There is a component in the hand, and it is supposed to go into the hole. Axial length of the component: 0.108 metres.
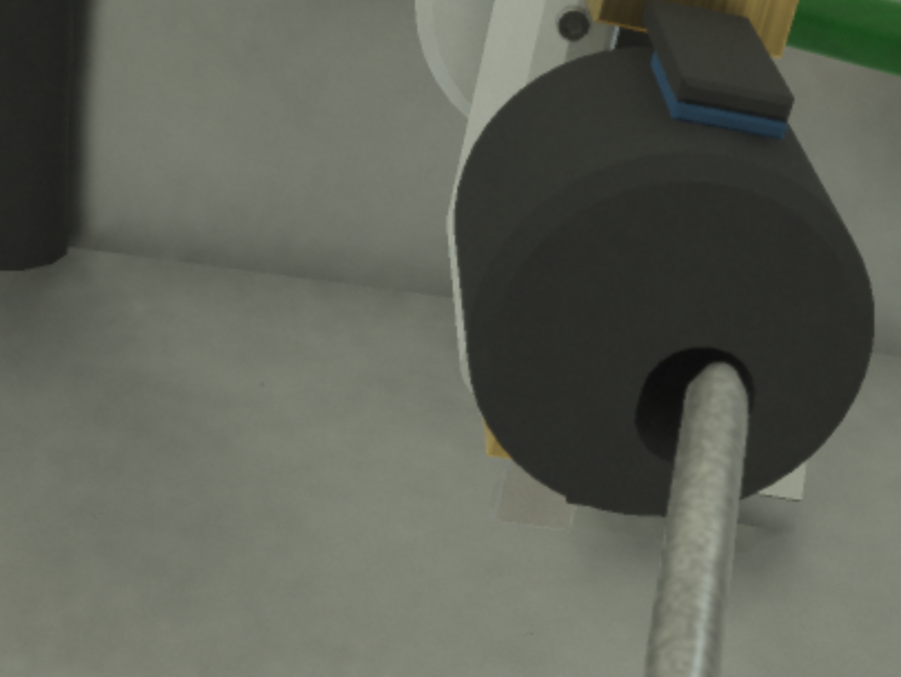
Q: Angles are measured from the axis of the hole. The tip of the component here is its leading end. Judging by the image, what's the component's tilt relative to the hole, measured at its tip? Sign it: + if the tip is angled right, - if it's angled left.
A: 15.4°
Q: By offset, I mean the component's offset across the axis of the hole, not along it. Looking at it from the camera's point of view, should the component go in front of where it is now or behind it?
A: behind
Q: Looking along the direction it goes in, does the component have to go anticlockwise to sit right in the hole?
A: No
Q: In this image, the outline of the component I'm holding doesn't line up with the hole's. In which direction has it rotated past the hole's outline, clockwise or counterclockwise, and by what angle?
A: Counterclockwise, 20.0°.
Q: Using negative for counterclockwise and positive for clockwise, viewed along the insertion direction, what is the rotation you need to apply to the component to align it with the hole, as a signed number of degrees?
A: +20.0°
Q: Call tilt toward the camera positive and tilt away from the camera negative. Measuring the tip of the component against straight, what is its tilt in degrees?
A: +2.5°
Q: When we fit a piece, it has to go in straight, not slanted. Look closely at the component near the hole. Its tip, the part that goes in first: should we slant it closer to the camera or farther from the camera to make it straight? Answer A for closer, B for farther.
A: B
